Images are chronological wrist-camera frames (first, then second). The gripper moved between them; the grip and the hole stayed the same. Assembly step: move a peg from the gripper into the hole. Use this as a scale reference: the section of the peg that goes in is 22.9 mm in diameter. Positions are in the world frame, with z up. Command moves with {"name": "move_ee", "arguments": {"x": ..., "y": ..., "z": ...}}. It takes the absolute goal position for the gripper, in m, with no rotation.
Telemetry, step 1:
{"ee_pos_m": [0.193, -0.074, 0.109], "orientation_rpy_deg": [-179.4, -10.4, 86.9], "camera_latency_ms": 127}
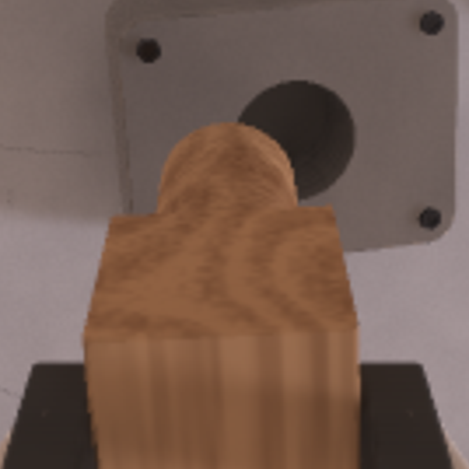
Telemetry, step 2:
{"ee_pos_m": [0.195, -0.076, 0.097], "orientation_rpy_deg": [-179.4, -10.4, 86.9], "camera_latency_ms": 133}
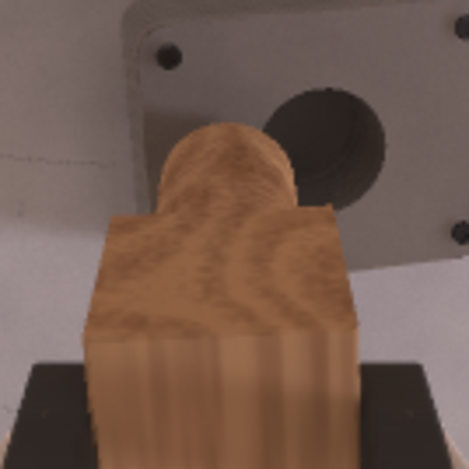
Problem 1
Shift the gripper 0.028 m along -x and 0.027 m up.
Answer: {"name": "move_ee", "arguments": {"x": 0.167, "y": -0.076, "z": 0.124}}
